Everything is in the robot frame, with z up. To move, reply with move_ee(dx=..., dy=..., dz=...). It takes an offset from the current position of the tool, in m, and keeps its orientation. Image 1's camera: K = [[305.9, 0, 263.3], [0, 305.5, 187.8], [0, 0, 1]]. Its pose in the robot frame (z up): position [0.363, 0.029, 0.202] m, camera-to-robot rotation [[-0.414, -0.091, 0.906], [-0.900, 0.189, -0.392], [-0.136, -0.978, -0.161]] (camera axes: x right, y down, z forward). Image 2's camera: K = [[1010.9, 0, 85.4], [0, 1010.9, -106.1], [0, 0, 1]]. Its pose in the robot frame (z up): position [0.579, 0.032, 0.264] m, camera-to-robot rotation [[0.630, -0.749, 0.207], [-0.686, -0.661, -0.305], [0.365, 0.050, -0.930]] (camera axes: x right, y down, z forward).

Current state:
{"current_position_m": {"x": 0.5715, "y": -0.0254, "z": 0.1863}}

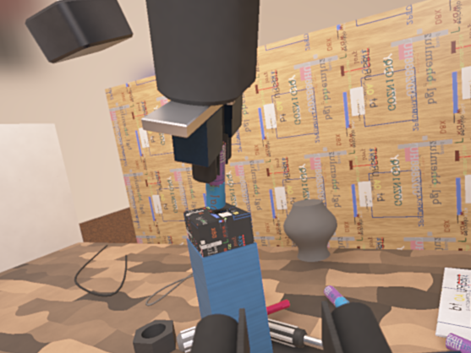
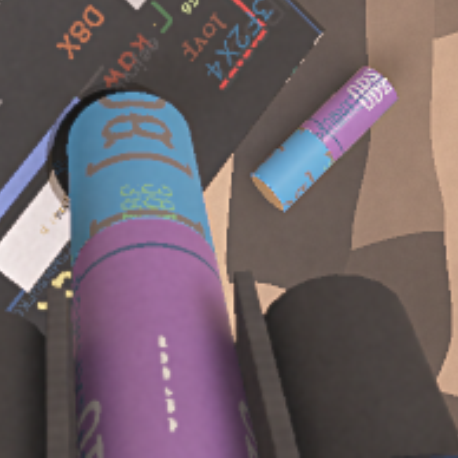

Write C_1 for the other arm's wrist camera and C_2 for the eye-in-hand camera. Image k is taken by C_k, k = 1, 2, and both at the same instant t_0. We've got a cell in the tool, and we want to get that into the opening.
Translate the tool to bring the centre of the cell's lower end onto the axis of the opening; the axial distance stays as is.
move_ee(dx=-0.0018, dy=-0.0024, dz=0.0000)
